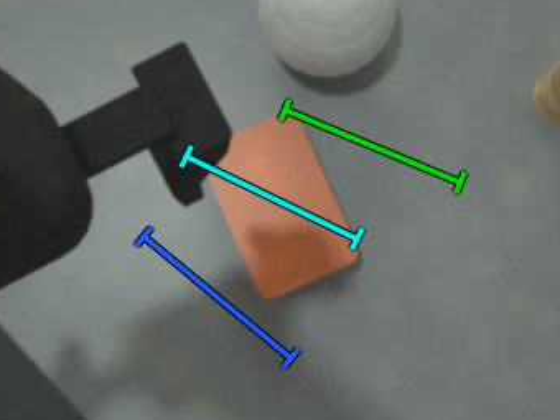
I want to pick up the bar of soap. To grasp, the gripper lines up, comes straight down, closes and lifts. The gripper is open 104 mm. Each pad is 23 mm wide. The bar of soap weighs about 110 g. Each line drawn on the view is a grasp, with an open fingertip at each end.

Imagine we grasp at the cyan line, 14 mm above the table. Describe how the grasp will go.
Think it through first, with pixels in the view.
Open fingertips: [186, 156] and [357, 239]
Way in: a finger hits the bar of soap at [355, 243].
Answer: A finger hits the bar of soap on the way in.
